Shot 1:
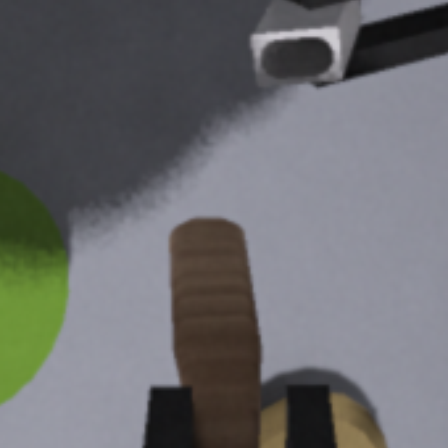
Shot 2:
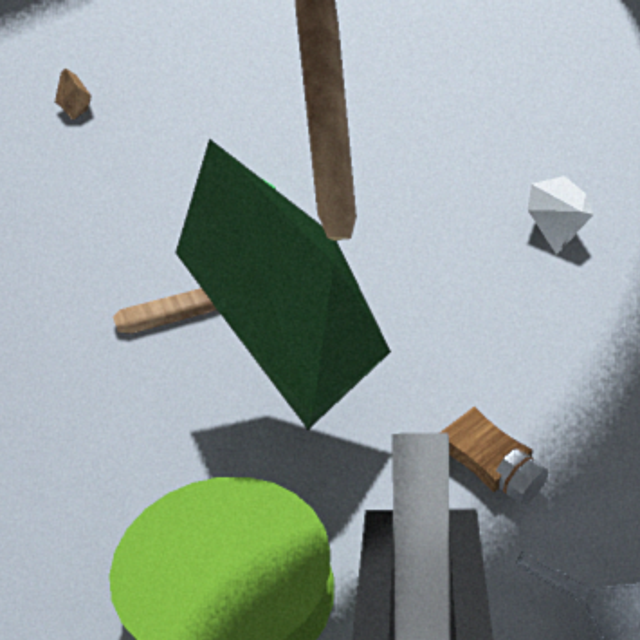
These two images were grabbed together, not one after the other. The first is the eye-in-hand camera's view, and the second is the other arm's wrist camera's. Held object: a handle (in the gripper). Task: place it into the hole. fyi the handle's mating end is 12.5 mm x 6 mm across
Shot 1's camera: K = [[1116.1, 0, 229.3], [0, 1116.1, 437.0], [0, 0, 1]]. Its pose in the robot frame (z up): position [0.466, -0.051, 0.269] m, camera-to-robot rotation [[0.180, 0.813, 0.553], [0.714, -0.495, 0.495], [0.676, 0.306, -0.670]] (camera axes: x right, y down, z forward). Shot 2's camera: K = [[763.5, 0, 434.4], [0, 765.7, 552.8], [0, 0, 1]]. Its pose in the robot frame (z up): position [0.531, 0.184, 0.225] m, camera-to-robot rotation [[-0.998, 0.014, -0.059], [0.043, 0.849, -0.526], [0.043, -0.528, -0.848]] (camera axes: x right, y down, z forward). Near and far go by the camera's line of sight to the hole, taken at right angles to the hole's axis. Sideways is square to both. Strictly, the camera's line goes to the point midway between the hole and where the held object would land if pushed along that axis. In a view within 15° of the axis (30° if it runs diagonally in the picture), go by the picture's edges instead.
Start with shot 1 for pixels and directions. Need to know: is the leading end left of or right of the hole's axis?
left
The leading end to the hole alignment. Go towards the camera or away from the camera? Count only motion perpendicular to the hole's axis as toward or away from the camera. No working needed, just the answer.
towards
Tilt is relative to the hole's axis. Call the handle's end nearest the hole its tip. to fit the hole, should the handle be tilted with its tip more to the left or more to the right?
right
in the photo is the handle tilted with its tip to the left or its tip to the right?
left
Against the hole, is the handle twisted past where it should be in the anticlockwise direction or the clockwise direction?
clockwise
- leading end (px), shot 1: [206, 227]
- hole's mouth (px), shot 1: [296, 57]
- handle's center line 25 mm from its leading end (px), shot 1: [213, 306]
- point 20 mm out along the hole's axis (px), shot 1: [280, 94]
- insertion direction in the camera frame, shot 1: [0.19, -0.58, 0.79]
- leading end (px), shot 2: [339, 238]
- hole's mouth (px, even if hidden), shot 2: [420, 437]
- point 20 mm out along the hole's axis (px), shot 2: [418, 324]
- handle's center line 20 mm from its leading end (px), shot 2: [328, 120]
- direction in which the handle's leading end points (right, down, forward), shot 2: [0.07, 0.95, 0.30]
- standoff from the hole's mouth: 3.89 cm
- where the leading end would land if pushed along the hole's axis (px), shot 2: [343, 443]
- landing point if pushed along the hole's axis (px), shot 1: [247, 140]
